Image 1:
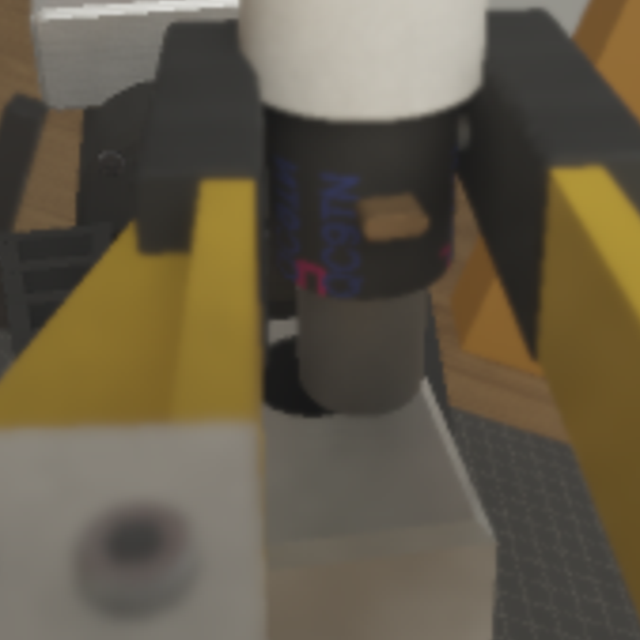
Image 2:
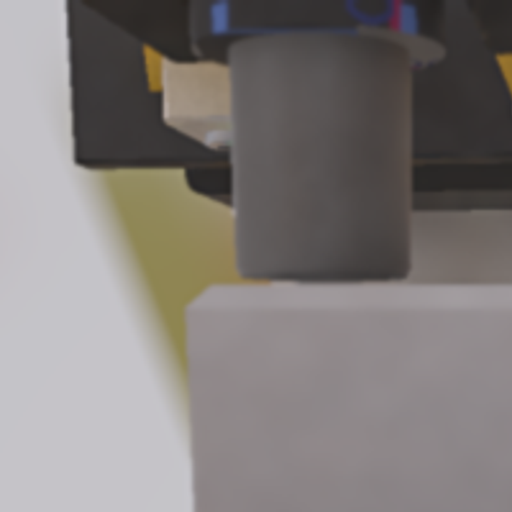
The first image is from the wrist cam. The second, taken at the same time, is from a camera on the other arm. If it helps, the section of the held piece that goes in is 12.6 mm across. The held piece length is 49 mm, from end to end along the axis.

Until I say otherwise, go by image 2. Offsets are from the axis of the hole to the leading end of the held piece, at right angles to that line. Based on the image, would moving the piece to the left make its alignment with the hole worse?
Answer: Yes
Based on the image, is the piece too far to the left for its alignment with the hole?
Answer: Yes
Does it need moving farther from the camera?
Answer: No.
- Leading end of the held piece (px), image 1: (360, 377)
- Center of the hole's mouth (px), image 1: (311, 373)
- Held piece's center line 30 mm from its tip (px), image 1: (360, 108)
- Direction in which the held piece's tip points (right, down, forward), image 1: [0.04, 0.93, 0.37]
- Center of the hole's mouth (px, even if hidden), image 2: (385, 294)
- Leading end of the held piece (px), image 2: (324, 277)
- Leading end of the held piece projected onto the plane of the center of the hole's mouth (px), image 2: (324, 296)
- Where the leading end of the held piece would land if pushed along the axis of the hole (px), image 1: (360, 387)
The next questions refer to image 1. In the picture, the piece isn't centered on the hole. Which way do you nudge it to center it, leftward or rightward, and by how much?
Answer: Leftward, 5 mm
